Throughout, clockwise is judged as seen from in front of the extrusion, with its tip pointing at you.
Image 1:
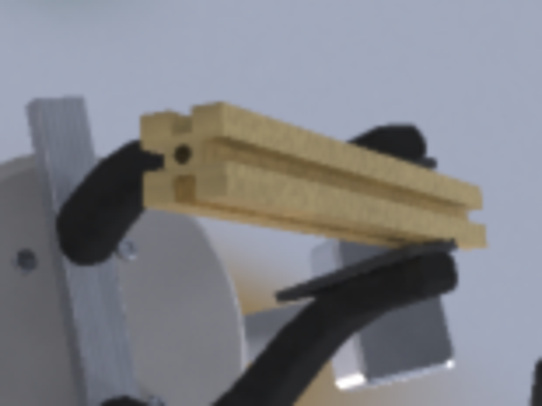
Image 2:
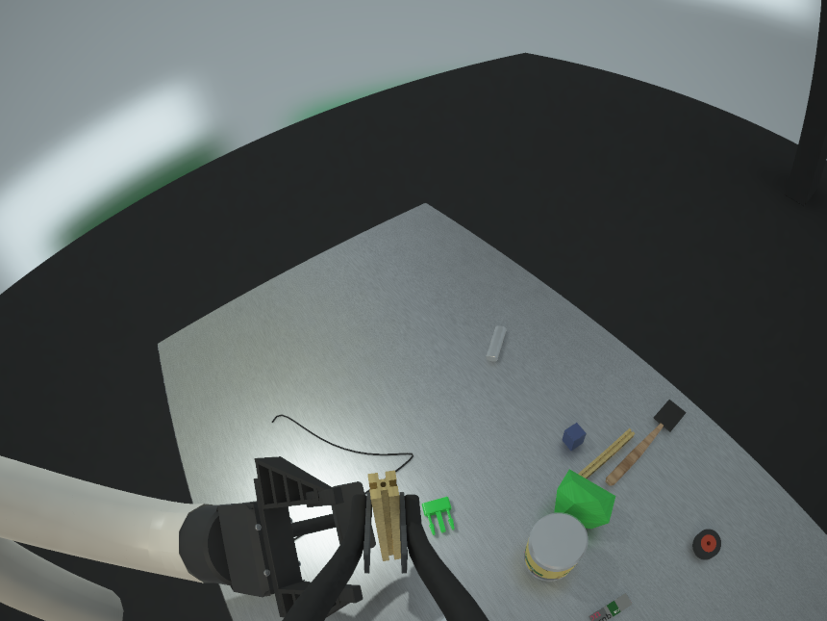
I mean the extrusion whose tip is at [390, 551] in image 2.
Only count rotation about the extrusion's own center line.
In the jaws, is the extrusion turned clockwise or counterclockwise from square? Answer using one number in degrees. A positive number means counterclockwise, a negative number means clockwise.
-8
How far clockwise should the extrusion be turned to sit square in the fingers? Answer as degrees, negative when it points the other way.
-8
